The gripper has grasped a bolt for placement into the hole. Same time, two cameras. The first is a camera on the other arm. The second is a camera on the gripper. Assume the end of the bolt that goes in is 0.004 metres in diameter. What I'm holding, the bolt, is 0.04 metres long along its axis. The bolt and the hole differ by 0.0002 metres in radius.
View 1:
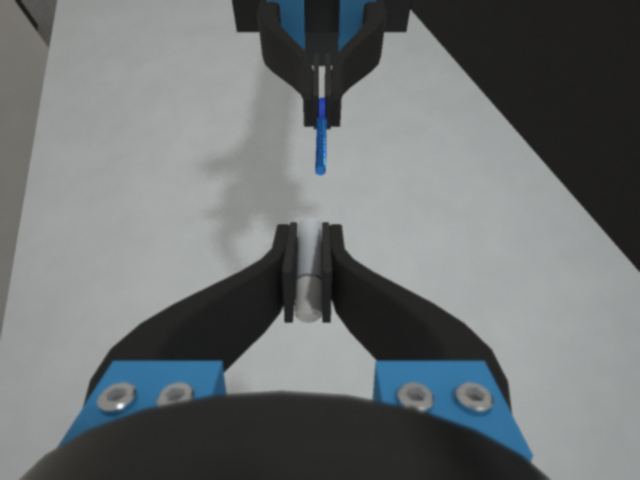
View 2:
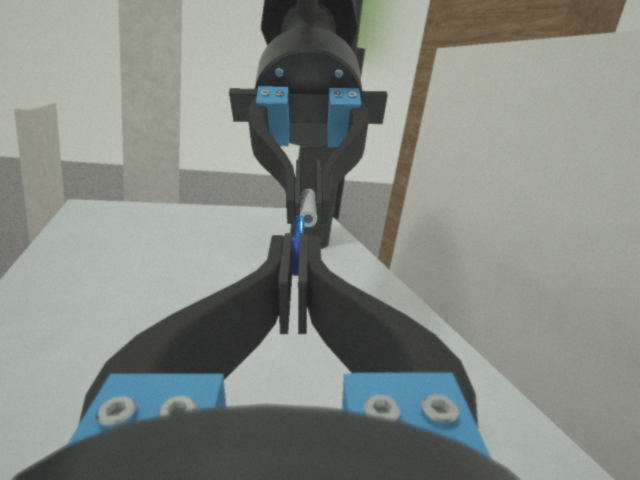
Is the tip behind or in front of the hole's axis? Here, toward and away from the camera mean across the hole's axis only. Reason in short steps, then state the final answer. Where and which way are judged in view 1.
View 1: tip at (320, 171), hole at (310, 225)
View 2: tip at (299, 219), hole at (308, 218)
Let g be the gap along the axis, d the offset away from view 1's camera, and s the offset to the right in view 1
s ≈ 3.4 mm
In view 1 it looks 18.9 mm out along the axis: 0.77 g - 0.63 d + 0.01 s = 18.9
In view 2 it looks 0.3 mm out along the axis: 0.36 g + 0.93 d = 0.3
Solving: g = 18.8 mm, d = -7.0 mm
=> in front

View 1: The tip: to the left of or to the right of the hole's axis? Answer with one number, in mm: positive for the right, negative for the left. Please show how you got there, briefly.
Tip at (320, 171), hole at (310, 225)
Gap along the axis ≈ 18.6 mm
Pushed straight in, it lands at (320, 211)
Its miss has a component of 10.2 px to the right
Scale that way ≈ 3.03 px/mm
Offset = 10.2 / 3.03 = 3.4 mm
=> 3.4

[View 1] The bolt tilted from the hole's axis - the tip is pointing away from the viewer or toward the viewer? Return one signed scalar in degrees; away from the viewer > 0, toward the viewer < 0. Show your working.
Tip at (320, 171)
30 mm back along its center line: (321, 119)
If it were straight, that would be at (320, 119)
The difference has a component of 0.0 px toward the viewer
At about 2.13 px/mm, that's 0.0 / 2.13 = 0.0 mm
Its back end leans asin(0.0 / 30) = 0° that way
=> 0

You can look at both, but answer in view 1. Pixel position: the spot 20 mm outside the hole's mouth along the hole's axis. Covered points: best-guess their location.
(310, 183)

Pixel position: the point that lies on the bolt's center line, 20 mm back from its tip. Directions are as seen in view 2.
(297, 240)

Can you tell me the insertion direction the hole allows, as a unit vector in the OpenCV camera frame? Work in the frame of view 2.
[-0.03, -0.41, 0.91]

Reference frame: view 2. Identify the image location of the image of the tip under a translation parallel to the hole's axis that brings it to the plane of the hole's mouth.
(300, 204)
